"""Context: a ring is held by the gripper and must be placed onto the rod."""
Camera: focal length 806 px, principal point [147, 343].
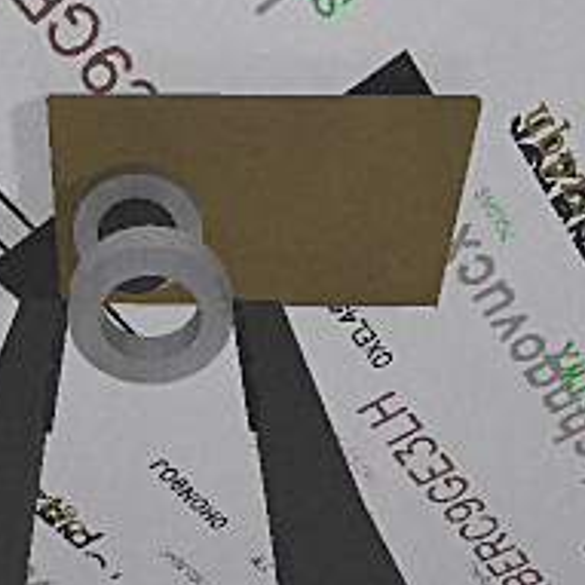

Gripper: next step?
Swing the ring's tail end 3° toward the camera, pivoting on its leading end. Move the ring 3 mm left and 6 mm away from the camera. Then guide it straight on.

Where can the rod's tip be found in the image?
[135, 260]

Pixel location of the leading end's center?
[150, 296]

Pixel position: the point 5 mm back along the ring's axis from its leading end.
[150, 312]

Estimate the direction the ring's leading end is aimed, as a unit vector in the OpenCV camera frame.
[0.00, -0.59, 0.81]

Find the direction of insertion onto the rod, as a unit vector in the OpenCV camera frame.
[0.03, -0.54, 0.84]

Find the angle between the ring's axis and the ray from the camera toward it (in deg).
33°

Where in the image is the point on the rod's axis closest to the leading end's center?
[129, 323]
